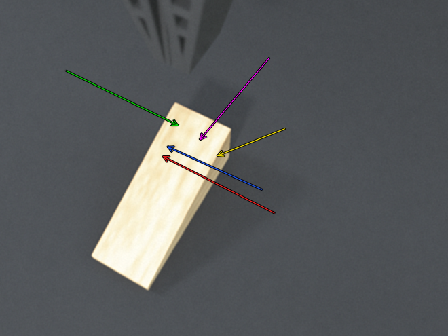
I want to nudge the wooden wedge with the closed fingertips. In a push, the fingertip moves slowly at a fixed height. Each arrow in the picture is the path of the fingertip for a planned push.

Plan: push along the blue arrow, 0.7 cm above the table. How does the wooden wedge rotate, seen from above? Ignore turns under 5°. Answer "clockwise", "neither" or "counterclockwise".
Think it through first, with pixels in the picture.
The push goes from (261, 189) to (167, 146).
In the picture, it goes mostly left.
The center of mass is at (173, 180).
The push's line passes above the center of mass.
Pushing left, above the center of mass, turns it counterclockwise.
Answer: counterclockwise
